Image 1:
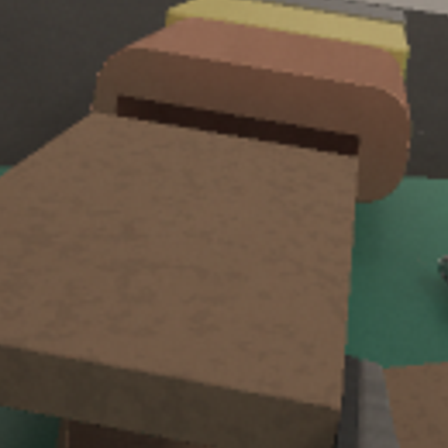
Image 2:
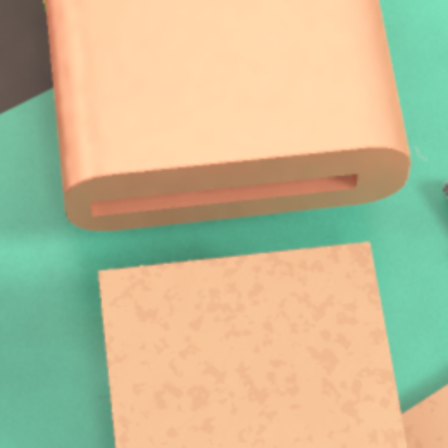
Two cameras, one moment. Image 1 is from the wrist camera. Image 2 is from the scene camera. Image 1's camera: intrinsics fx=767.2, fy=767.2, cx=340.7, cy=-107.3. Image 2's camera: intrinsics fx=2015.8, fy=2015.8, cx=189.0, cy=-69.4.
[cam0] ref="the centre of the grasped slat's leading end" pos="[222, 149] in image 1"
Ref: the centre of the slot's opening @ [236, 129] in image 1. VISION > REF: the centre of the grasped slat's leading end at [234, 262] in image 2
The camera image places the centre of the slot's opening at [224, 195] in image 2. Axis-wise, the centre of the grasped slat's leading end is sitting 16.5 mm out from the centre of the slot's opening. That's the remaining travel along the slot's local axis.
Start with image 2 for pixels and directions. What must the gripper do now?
It's lined up and straight, so guide it straight in.
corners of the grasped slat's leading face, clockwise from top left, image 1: [93, 111], [358, 157], [353, 188], [88, 142]
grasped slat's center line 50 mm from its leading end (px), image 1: [158, 248]
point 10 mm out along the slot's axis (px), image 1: [228, 141]
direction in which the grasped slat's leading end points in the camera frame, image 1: [0.04, 0.03, 1.00]
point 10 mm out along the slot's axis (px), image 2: [230, 235]
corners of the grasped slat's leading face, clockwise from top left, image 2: [98, 270], [369, 241], [367, 254], [99, 283]
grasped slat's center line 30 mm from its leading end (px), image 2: [252, 392]
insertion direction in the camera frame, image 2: [-0.12, -0.82, 0.56]
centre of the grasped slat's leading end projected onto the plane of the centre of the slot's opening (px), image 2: [224, 195]
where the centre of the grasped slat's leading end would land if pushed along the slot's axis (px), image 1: [235, 129]
